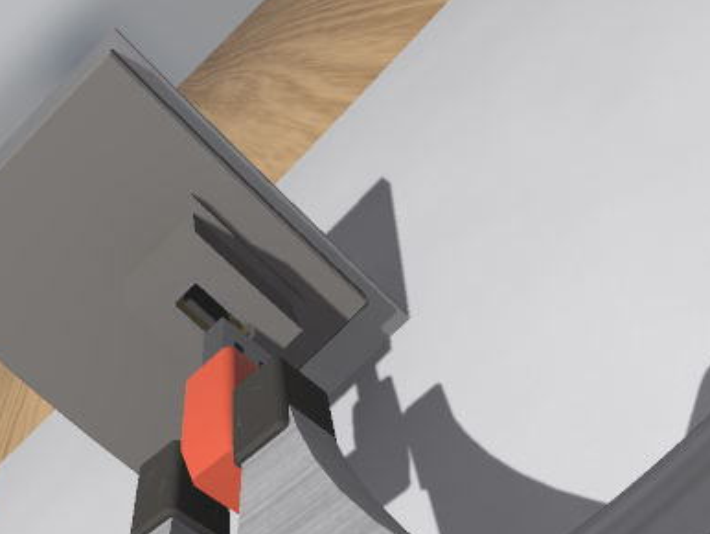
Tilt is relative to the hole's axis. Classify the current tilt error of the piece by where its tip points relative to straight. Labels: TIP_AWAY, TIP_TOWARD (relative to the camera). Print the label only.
TIP_TOWARD
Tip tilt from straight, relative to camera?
8° toward the camera.
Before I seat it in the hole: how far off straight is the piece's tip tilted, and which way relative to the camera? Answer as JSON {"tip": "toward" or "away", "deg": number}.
{"tip": "toward", "deg": 8}
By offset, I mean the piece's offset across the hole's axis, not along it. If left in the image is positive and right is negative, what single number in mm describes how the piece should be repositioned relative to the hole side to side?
+4 mm
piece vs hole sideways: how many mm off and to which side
4 mm, right
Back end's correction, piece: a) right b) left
a
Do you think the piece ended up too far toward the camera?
No
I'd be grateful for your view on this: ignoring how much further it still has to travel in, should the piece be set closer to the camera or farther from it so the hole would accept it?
closer
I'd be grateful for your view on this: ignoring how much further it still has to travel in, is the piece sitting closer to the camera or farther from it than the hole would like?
farther
